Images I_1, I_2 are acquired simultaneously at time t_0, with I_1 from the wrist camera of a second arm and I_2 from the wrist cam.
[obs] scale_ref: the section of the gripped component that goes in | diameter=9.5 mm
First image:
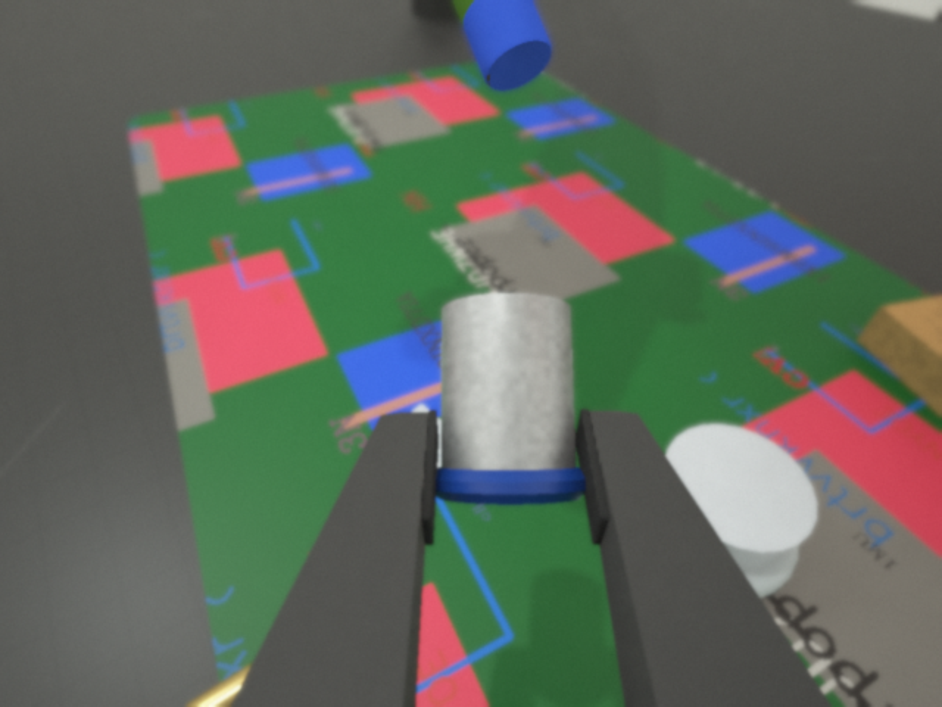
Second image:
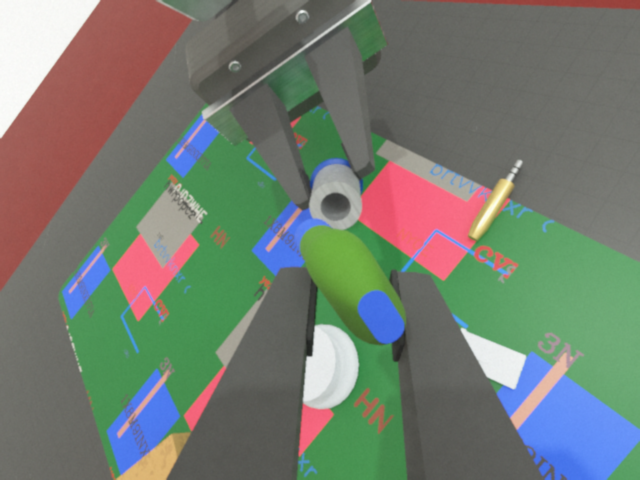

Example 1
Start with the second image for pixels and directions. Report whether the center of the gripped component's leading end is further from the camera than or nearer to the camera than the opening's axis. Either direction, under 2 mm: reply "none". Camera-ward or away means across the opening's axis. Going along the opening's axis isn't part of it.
Nearer
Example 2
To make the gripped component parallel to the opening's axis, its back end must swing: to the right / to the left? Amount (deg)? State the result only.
14° left
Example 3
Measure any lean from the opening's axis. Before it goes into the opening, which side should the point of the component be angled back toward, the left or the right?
It should be angled back toward the right.
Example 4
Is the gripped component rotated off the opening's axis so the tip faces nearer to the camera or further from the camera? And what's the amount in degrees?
14° further
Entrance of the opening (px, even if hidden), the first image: (505, 310)
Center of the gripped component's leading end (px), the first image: (519, 67)
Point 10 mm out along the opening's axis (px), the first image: (504, 239)
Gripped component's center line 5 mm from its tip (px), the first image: (505, 34)
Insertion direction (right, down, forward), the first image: [0.00, 0.99, -0.17]
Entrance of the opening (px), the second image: (335, 206)
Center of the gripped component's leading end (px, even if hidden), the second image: (313, 237)
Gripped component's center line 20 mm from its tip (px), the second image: (334, 261)
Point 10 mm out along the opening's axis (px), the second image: (335, 219)
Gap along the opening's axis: 31 mm
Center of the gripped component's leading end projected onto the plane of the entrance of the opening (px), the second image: (320, 193)
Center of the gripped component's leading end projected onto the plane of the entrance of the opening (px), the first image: (524, 297)
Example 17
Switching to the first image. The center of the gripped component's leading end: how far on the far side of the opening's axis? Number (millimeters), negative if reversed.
-6
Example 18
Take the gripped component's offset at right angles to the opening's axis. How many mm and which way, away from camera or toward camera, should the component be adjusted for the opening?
6 mm away from the camera.
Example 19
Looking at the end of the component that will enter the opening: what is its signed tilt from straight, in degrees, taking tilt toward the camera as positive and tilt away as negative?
-4°
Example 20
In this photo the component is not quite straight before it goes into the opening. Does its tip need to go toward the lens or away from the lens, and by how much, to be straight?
Toward the lens, 4°
